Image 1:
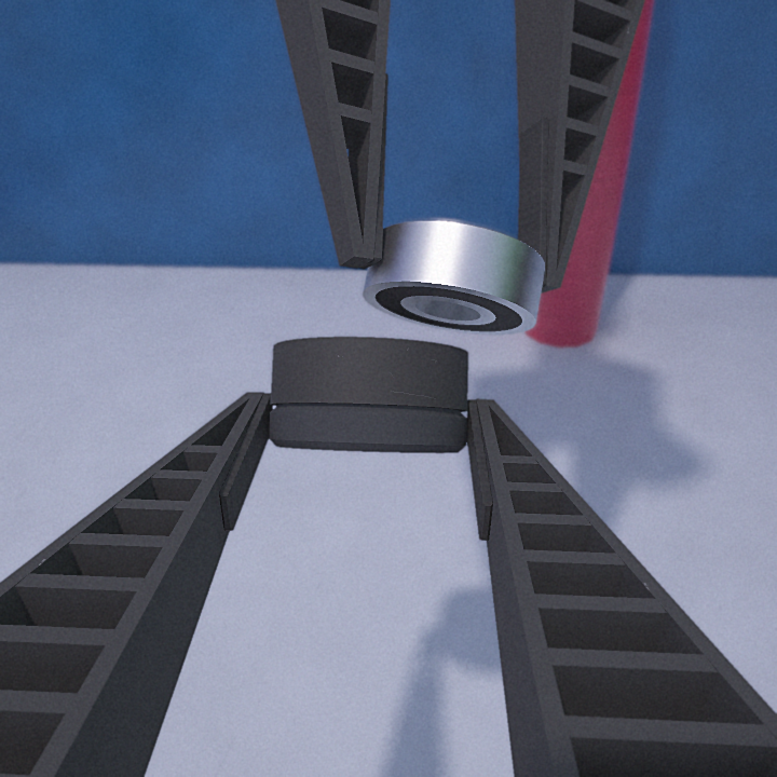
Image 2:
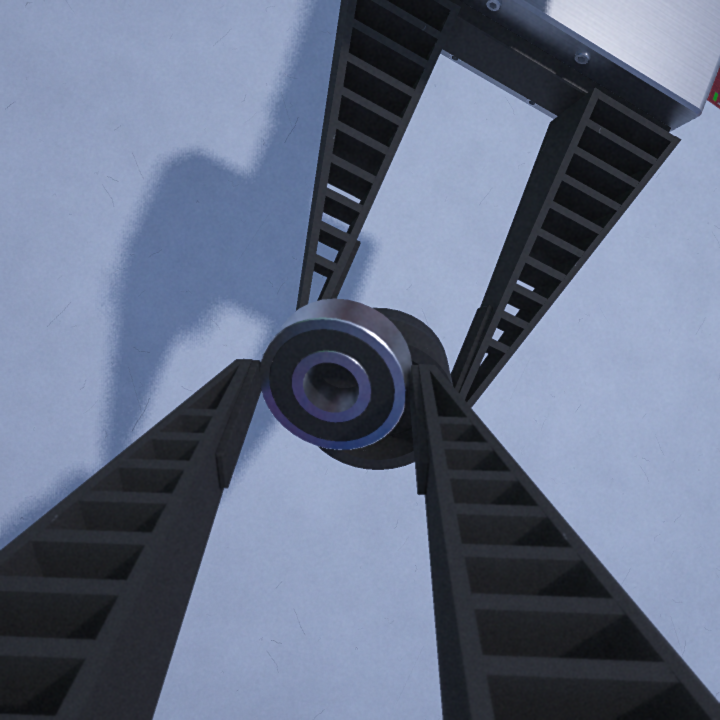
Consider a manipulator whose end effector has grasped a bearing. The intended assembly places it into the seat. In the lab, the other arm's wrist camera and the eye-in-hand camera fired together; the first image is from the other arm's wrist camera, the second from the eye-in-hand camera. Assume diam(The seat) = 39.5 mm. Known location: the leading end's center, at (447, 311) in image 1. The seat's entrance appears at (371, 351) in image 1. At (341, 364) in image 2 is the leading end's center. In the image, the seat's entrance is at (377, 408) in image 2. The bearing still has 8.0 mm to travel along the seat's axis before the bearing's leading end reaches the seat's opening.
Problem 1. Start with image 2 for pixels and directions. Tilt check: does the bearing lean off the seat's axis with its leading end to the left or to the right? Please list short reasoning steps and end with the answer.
Leading end at (341, 364)
10 mm back along its center line: (333, 382)
If it were straight, that would be at (339, 383)
The difference has a component of 6.1 px to the left
At about 3.8 px/mm, that's 6.1 / 3.8 = 1.6 mm
Its rear end leans asin(1.6 / 10) = 9° that way, so its leading end points to the right
=> Right
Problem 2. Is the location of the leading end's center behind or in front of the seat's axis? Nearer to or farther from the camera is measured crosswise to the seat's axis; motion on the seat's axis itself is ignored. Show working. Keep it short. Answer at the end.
Image 2: leading end at (341, 364), seat at (377, 408)
Image 1: leading end at (447, 311), seat at (371, 351)
Let g be the gap along the axis, d the offset away from image 2's camera, and s the offset to the right in image 2
s ≈ -11.0 mm
In image 2 it looks -12.0 mm out along the axis: 0.55 g + 0.83 d + 0.05 s = -12.0
In image 1 it looks 9.8 mm out along the axis: 0.99 g - 0.12 d + 0.04 s = 9.8
Solving: g = 8.0 mm, d = -19.1 mm
=> In front
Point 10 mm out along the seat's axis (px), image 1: (372, 311)
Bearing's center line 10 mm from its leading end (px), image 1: (455, 268)
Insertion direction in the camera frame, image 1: [-0.03, 1.00, -0.07]
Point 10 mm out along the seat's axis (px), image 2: (376, 427)
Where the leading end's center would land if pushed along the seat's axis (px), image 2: (343, 351)
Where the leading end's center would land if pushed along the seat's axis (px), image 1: (446, 346)
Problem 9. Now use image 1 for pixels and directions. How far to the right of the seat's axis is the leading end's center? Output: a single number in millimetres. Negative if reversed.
17.7
